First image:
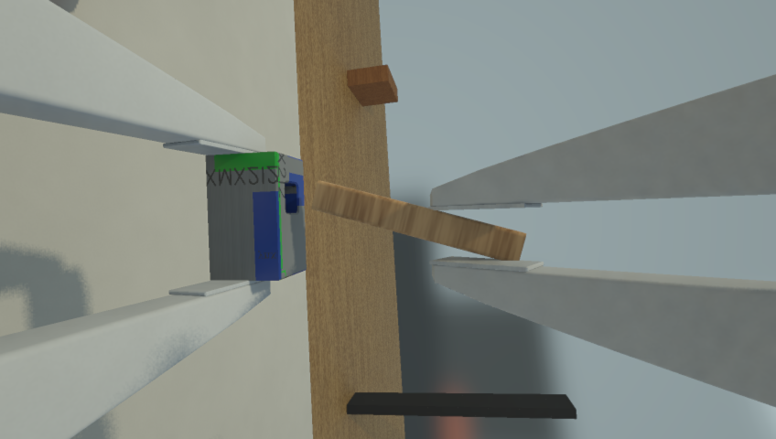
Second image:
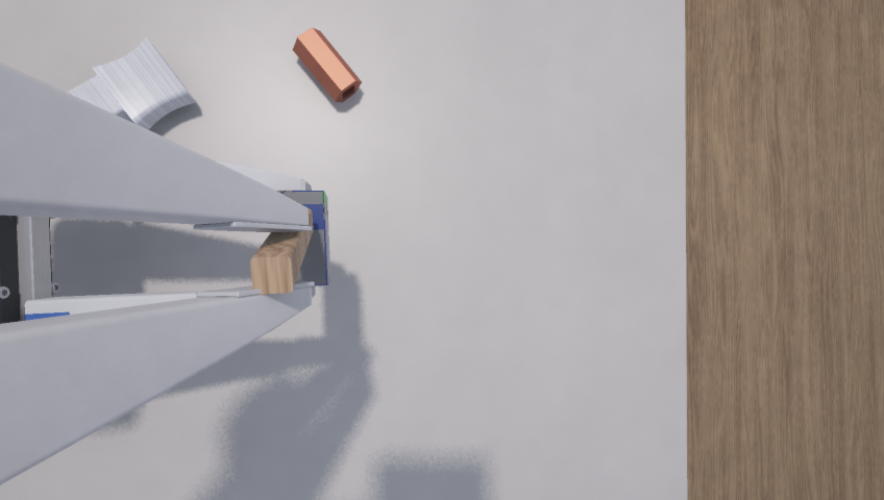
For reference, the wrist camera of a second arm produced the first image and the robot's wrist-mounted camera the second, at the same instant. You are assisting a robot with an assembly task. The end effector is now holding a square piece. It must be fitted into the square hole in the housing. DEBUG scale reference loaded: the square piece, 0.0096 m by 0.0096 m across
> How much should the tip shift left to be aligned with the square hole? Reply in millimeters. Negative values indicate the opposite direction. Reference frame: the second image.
+1.7
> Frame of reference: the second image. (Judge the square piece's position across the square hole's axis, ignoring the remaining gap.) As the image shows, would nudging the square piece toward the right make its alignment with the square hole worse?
Yes
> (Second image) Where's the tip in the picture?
[299, 221]
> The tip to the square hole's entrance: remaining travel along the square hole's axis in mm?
8.9 mm
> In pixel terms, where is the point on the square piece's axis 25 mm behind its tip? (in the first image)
[392, 214]
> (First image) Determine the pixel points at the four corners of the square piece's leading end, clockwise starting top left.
[317, 180], [327, 182], [321, 209], [310, 209]
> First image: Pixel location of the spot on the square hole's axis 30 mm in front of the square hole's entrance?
[381, 194]
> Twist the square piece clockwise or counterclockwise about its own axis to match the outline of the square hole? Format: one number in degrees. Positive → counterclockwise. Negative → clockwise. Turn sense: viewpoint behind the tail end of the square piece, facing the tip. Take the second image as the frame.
-0.1
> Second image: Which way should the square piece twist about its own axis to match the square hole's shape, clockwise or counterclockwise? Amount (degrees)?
0.1 degrees clockwise
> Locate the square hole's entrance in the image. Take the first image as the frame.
[292, 198]
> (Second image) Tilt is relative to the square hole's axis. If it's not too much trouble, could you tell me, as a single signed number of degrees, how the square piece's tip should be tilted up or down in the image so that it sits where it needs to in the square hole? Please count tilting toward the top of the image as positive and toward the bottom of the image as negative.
-16.1°
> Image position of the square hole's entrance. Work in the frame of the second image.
[298, 224]
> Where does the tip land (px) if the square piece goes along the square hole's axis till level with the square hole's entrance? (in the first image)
[294, 196]
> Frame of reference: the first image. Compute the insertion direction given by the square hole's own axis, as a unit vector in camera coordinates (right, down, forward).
[-0.98, 0.03, 0.18]
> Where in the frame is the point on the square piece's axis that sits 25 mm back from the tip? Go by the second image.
[291, 236]
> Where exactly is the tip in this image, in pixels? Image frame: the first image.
[319, 195]
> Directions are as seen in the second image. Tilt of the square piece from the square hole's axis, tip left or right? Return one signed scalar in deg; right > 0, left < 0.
-0.9
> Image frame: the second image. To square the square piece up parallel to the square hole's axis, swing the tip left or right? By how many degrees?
0.9 degrees right
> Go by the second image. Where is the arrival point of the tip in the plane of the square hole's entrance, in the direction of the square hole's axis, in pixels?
[302, 222]
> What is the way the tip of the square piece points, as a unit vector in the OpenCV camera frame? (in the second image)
[-0.20, -0.27, 0.94]
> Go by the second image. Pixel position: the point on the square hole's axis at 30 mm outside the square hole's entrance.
[286, 218]
